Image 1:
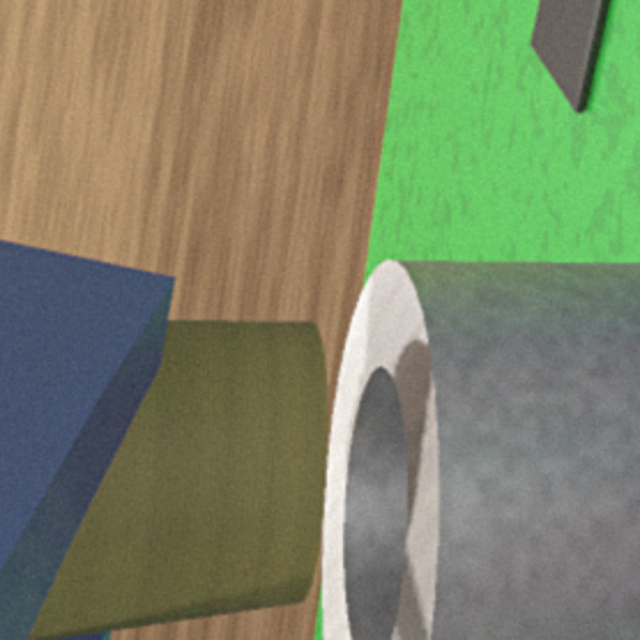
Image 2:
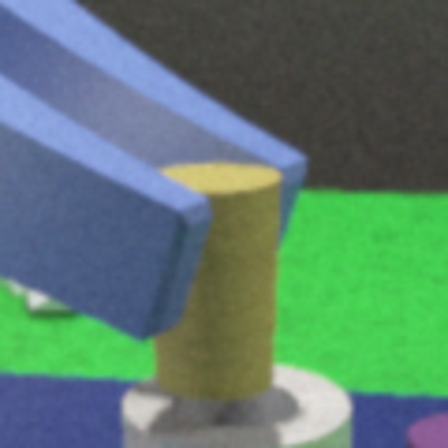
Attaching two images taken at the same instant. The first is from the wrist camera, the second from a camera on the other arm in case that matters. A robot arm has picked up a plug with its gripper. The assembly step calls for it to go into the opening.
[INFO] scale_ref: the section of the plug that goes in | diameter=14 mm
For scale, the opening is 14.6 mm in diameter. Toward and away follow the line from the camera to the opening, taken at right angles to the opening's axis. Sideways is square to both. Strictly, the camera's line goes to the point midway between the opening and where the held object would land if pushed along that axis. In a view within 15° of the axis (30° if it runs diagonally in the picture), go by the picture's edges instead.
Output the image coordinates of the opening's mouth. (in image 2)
[233, 402]
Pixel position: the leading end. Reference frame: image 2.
[214, 379]
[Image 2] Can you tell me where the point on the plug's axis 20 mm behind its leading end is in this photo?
[211, 214]
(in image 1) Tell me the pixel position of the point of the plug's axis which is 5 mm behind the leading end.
[204, 463]
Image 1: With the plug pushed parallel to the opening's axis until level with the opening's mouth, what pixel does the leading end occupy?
[387, 452]
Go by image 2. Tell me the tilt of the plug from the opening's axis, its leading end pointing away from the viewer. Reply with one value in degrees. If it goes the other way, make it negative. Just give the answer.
-1
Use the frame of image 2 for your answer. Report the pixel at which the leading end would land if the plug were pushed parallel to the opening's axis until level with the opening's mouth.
[215, 413]
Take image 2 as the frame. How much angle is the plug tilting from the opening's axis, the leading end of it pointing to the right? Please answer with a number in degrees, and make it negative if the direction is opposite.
-1
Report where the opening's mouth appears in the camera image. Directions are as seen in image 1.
[373, 512]
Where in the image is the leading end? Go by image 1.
[304, 456]
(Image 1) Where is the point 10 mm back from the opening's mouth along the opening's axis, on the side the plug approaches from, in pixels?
[179, 524]
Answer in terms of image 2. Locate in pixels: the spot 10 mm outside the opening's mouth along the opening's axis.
[231, 324]
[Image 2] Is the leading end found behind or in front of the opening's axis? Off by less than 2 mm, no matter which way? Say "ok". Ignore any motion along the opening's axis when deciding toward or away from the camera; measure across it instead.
in front
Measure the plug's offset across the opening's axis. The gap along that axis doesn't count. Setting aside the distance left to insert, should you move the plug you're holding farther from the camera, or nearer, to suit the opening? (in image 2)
Farther
